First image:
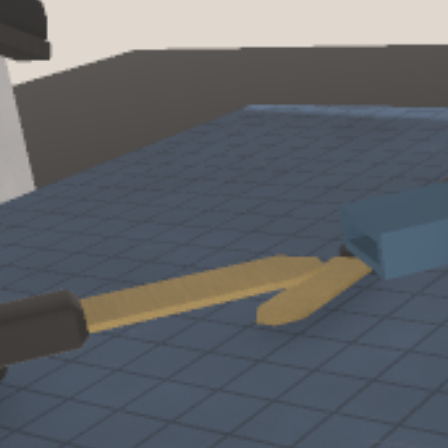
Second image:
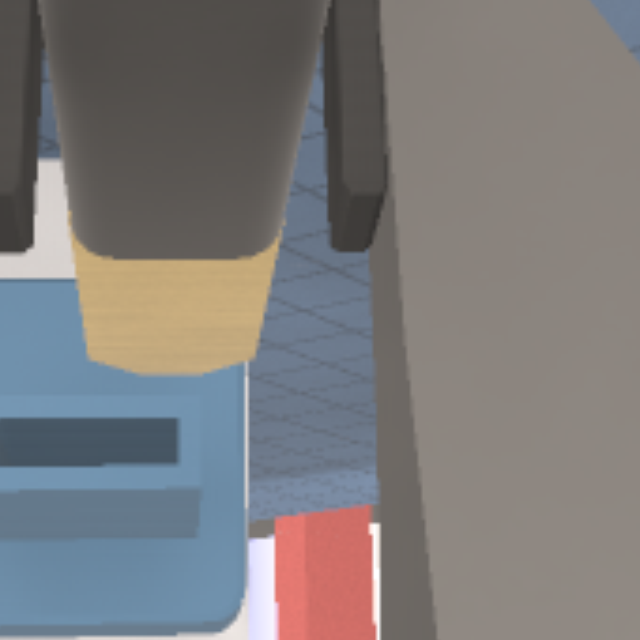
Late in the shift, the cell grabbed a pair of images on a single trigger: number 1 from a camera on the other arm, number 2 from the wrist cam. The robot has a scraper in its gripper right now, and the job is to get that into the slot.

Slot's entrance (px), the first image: [361, 241]
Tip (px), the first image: [320, 262]
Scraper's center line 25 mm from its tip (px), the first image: [211, 287]
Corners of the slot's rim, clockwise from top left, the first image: [344, 218], [377, 242], [379, 265], [347, 240]
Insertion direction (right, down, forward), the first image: [0.93, -0.23, 0.29]
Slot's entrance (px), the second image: [84, 441]
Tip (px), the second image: [171, 369]
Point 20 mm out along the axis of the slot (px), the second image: [74, 398]
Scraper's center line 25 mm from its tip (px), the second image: [173, 304]
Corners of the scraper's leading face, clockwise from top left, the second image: [138, 366], [203, 365], [203, 373], [138, 373]
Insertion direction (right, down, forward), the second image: [-0.07, 0.45, 0.89]
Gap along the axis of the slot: 7.1 mm
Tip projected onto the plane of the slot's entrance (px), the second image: [171, 385]
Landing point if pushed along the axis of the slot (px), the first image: [350, 255]
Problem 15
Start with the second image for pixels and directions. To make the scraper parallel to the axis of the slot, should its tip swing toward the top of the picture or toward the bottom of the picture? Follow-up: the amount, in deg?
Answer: 0°
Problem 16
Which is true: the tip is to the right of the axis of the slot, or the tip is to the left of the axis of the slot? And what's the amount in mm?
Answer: 9.1 mm right
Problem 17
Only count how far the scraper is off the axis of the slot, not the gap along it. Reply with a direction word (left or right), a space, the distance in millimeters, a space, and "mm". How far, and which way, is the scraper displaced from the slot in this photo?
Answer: right 9.1 mm
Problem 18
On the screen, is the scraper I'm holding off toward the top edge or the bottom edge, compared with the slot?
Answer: top
